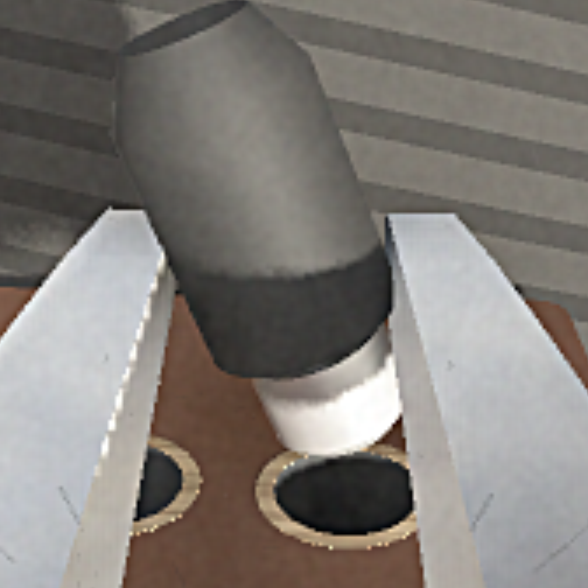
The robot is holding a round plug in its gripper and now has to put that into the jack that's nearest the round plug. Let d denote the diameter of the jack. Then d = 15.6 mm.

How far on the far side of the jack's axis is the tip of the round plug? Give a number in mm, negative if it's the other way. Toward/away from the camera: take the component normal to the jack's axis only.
4.7

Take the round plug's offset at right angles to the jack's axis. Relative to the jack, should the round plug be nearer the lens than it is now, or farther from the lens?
Nearer

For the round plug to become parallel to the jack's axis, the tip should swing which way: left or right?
left

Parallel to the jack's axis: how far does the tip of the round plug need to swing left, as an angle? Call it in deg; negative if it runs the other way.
21

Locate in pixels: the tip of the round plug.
(349, 425)

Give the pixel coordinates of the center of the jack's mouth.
(347, 490)

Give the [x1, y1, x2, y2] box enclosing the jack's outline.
[273, 449, 420, 536]

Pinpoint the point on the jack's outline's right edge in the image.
(420, 492)

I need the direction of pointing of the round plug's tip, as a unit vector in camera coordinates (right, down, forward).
[0.37, 0.90, 0.23]

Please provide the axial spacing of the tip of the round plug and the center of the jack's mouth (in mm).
5.3 mm

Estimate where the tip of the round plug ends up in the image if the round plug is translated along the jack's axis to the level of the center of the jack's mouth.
(347, 465)

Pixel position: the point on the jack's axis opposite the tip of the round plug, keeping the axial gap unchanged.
(349, 450)
